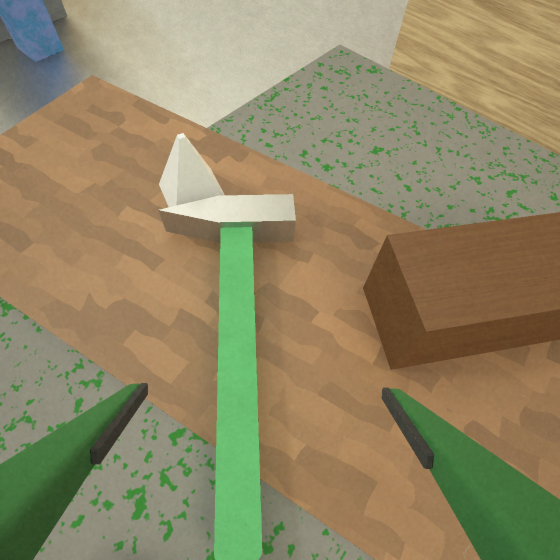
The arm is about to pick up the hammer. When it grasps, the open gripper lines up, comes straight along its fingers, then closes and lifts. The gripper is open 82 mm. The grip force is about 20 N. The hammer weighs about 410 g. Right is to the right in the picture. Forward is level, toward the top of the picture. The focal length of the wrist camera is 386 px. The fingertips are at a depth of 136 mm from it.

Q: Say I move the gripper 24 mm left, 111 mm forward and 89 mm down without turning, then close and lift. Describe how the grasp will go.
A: It's held firmly, and lifts cleanly.
